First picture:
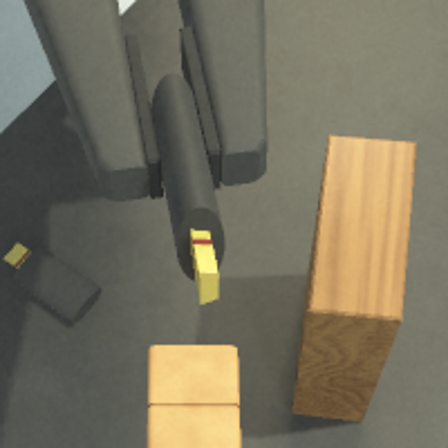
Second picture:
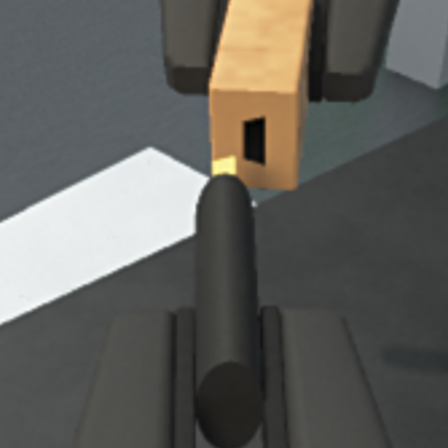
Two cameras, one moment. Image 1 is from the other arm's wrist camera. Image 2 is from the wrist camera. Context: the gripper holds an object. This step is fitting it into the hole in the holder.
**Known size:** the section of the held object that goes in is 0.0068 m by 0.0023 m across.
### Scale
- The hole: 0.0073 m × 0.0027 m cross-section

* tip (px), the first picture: (209, 287)
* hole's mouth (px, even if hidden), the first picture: (192, 374)
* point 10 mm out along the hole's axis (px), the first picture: (191, 304)
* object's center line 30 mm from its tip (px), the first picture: (174, 117)
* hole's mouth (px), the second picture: (254, 141)
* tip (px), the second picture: (223, 178)
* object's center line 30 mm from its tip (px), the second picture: (229, 405)
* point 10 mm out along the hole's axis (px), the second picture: (244, 195)
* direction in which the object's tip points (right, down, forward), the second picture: [-0.02, -0.75, 0.67]
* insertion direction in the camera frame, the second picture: [0.13, -0.69, 0.72]
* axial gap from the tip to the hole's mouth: 10.7 mm
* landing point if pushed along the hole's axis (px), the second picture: (235, 120)
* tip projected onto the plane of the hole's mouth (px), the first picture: (210, 363)
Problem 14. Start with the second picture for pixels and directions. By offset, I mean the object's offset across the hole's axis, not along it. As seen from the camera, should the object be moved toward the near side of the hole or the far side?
far
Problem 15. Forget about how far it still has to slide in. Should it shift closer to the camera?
No
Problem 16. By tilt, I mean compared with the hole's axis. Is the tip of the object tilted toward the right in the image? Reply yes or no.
no
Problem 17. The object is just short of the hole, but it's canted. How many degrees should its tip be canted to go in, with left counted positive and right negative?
-9.0°
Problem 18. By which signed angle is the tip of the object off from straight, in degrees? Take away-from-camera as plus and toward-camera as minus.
-3.3°
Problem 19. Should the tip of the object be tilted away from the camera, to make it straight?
Yes
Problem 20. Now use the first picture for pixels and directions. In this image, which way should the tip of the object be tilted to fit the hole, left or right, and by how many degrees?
Left, 8.5 degrees
